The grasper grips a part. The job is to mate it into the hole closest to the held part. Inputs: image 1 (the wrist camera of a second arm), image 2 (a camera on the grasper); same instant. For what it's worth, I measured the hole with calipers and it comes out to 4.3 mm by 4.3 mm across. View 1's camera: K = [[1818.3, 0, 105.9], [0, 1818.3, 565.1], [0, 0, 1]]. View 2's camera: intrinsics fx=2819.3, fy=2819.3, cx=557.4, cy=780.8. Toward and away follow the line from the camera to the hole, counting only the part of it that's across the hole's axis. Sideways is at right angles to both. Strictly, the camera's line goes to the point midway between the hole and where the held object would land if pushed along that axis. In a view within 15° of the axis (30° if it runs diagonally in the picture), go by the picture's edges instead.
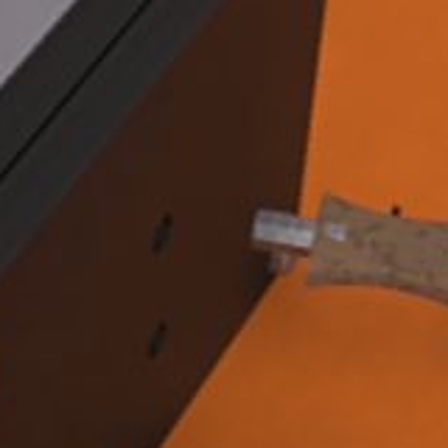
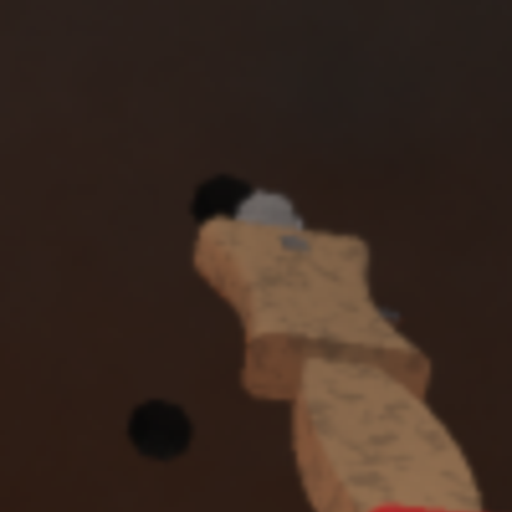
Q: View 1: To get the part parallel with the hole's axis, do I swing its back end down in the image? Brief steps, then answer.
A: Leading end at (254, 228)
10 mm back along its center line: (354, 245)
If it were straight, that would be at (346, 264)
The difference has a component of 20.8 px up in the image
At about 10.36 px/mm, that's 20.8 / 10.36 = 2.0 mm
Its back end leans asin(2.0 / 10) = 12° that way, so its leading end points down in the image
So: Yes
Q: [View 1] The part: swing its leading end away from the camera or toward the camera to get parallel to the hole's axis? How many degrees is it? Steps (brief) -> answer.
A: If it were straight, the part would be seen about 74° from end-on
It's seen about 86° from end-on
Its back end leans 86 - 74 = 12° away from the camera, so its leading end points toward the camera
So: 12 degrees away
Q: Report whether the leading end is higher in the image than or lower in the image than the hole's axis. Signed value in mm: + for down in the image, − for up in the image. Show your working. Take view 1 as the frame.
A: Leading end at (254, 228), hole at (162, 234)
Gap along the axis ≈ 9.0 mm
Pushed straight in, it lands at (175, 197)
Its miss has a component of 38.9 px up in the image
Scale that way ≈ 10.06 px/mm
Offset = 38.9 / 10.06 = 3.9 mm
So: -3.9
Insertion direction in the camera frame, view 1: [-0.87, -0.40, 0.27]
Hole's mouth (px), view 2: (225, 208)
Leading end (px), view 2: (264, 221)
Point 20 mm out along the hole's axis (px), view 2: (190, 304)
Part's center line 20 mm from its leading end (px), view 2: (328, 354)
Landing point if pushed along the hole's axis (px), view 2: (277, 181)
